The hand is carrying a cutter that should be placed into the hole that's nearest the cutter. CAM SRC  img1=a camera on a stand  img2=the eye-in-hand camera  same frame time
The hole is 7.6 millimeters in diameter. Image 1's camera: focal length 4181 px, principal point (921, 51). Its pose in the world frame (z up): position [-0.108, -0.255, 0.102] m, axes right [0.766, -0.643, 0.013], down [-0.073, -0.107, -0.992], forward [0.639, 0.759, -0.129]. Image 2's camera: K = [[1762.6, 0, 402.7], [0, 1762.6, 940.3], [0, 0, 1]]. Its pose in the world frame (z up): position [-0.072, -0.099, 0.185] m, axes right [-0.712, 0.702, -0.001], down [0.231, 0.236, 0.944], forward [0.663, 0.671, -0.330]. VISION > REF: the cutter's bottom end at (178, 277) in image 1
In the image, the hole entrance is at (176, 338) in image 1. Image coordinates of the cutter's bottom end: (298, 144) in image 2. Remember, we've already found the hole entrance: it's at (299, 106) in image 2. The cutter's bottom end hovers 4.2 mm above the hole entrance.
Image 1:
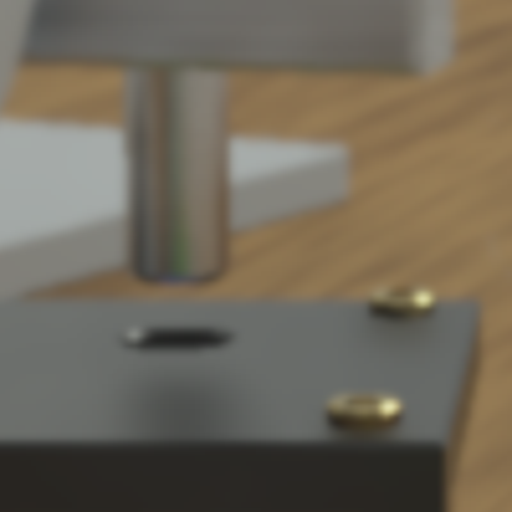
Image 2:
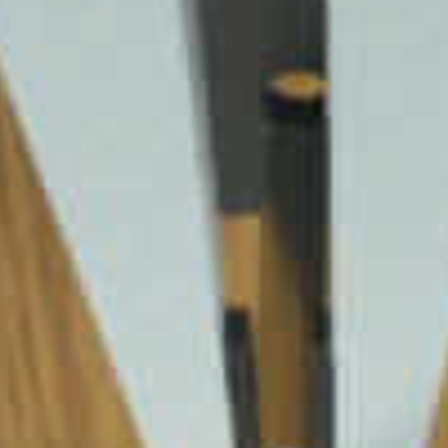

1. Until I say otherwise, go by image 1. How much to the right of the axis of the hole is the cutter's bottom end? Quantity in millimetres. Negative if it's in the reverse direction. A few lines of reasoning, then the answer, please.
Leading end at (178, 277), hole at (176, 338)
Gap along the axis ≈ 4.2 mm
Pushed straight in, it lands at (179, 336)
Its miss has a component of 3.0 px right
Scale that way ≈ 14.67 px/mm
Offset = 3.0 / 14.67 = 0.2 mm
So: 0.2
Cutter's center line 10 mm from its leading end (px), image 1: (177, 134)
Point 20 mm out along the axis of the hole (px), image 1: (173, 52)
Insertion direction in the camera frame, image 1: [-0.01, 0.99, 0.13]
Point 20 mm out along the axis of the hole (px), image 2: (295, 265)
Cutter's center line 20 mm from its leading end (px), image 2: (294, 304)
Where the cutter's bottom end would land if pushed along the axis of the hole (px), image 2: (299, 112)
